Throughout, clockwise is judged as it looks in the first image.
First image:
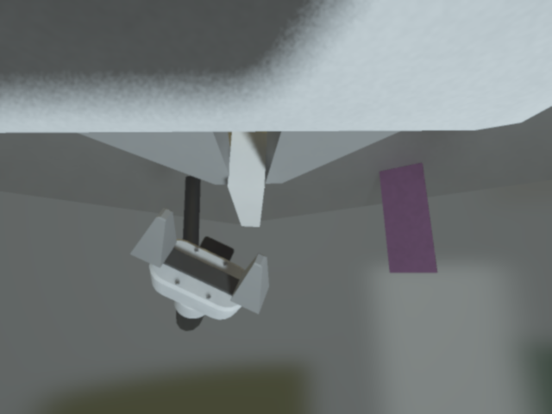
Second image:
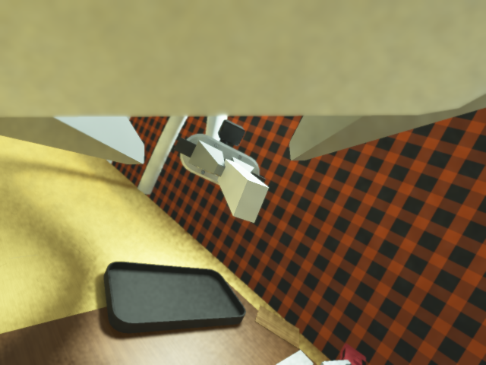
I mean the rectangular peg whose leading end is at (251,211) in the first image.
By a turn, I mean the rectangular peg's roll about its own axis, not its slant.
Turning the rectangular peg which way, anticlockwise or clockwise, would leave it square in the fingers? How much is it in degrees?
Anticlockwise, 5°
